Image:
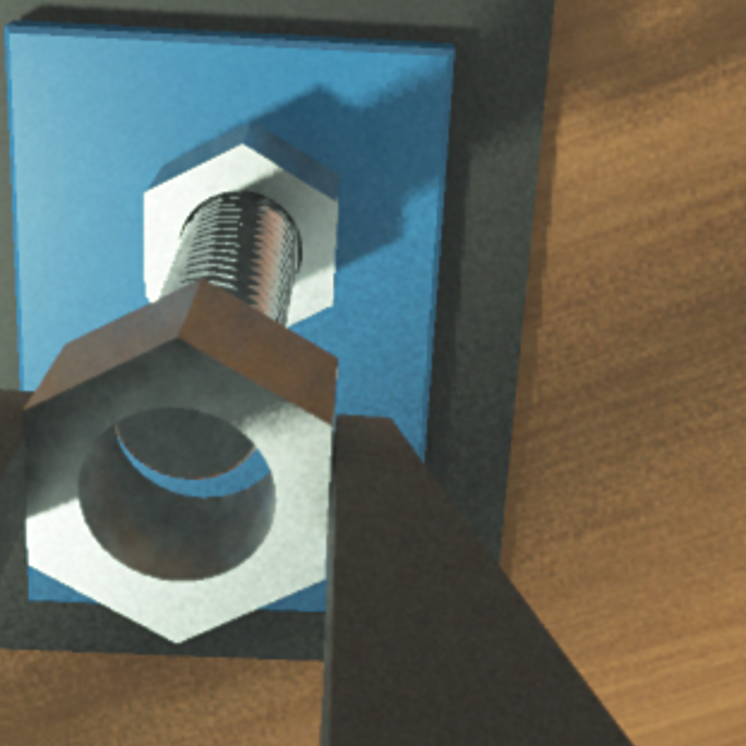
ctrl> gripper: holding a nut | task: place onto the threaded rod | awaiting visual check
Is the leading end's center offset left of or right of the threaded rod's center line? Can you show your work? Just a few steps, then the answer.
Leading end at x=201, y=420, threaded rod at x=188, y=412
Gap along the axis ≈ 1.8 mm
Pushed straight on, it lands at x=204, y=411
Its miss has a component of 14.6 px right
Scale that way ≈ 10.32 px/mm
Offset = 14.6 / 10.32 = 1.4 mm
Final answer: right
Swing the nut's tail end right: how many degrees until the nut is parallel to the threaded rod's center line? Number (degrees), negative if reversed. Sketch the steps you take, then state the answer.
Leading end at x=201, y=420
10 mm back along its center line: x=184, y=474
If it were straight, that would be at x=186, y=474
The difference has a component of 1.7 px left
At about 11.45 px/mm, that's 1.7 / 11.45 = 0.1 mm
Its tail end leans asin(0.1 / 10) = 1° that way, so its leading end points right
Final answer: 1
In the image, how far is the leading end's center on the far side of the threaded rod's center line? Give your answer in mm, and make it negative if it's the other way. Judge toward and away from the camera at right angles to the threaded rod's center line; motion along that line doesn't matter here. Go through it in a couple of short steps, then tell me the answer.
Leading end at x=201, y=420, threaded rod at x=188, y=412
Gap along the axis ≈ 1.8 mm
Pushed straight on, it lands at x=204, y=411
Its miss has a component of 5.5 px towards the camera
Scale that way ≈ 9.2 px/mm
Offset = 5.5 / 9.2 = 0.6 mm
Final answer: -0.6
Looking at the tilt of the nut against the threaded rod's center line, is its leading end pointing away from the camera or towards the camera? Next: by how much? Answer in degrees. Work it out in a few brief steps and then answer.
If it were straight, the nut would be seen about 29° from end-on
It's seen about 29° from end-on
Its tail end leans 29 - 29 = 0°
Final answer: 0°
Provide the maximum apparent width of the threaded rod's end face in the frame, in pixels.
149 px
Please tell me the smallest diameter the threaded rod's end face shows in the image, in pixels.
132 px
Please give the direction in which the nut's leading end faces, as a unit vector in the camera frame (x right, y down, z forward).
[0.00, -0.30, 0.95]
